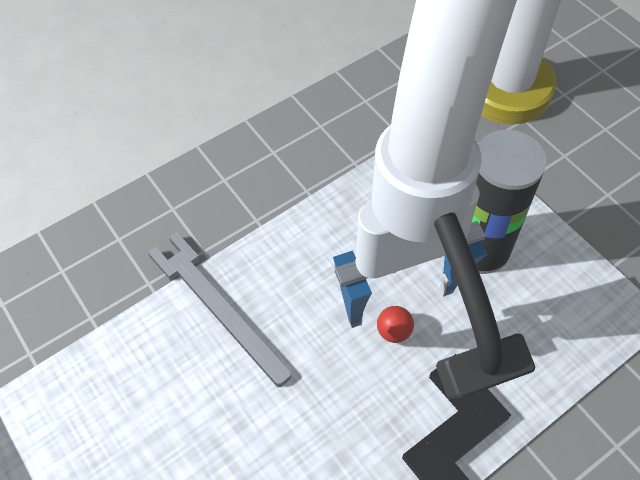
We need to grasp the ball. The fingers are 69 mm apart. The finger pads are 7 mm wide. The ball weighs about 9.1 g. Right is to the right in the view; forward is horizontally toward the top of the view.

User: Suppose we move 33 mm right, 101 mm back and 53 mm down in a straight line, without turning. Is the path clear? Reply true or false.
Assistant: false
